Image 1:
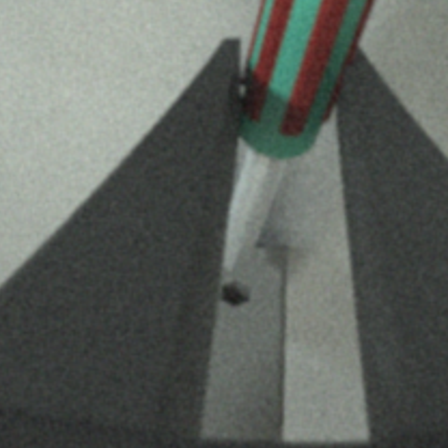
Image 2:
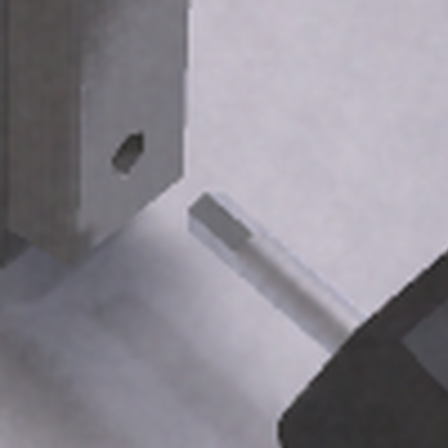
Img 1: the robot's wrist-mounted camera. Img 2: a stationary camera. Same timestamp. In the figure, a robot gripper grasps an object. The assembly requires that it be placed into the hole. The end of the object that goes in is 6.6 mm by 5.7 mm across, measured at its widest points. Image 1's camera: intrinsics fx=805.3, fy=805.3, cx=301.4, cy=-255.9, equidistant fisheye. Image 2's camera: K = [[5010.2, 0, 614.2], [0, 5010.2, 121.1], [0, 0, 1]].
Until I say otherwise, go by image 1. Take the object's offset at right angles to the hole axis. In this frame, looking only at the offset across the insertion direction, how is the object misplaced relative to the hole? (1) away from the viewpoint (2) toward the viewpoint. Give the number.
1

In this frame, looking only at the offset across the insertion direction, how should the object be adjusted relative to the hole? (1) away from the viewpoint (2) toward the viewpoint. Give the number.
2

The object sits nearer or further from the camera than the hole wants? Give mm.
Further, 1.7 mm.

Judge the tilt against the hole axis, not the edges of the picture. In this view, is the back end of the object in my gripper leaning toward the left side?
No

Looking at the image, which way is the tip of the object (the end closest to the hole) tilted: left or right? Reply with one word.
left

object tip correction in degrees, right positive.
11

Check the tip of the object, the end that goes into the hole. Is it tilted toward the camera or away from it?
Away from it
